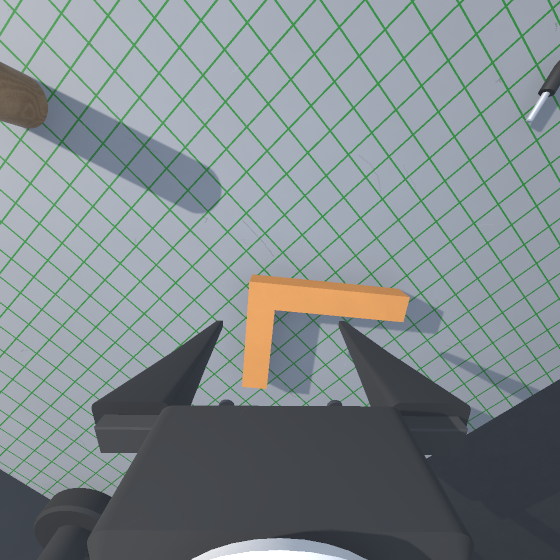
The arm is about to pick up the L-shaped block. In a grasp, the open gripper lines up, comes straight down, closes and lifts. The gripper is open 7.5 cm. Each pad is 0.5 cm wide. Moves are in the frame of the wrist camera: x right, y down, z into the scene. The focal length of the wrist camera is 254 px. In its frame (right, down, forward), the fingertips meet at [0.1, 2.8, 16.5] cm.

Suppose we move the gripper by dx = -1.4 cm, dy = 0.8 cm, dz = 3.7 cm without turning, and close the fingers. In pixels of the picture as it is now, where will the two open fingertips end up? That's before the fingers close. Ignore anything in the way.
[215, 325] and [310, 326]

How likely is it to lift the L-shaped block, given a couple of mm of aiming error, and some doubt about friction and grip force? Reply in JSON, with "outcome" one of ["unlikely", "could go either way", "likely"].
{"outcome": "likely"}

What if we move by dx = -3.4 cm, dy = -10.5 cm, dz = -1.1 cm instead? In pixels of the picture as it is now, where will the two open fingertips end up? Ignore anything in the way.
[163, 152] and [286, 153]

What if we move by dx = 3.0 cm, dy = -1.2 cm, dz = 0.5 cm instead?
[270, 303] and [382, 303]

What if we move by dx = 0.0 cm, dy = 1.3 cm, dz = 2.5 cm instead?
[230, 334] and [330, 335]

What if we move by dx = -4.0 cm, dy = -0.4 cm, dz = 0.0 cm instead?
[160, 317] and [276, 317]

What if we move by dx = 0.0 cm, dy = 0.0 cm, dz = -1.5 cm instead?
[217, 327] and [344, 328]

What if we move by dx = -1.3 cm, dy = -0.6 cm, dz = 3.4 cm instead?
[215, 308] and [311, 309]

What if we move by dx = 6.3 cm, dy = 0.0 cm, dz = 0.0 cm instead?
[320, 323] and [436, 323]
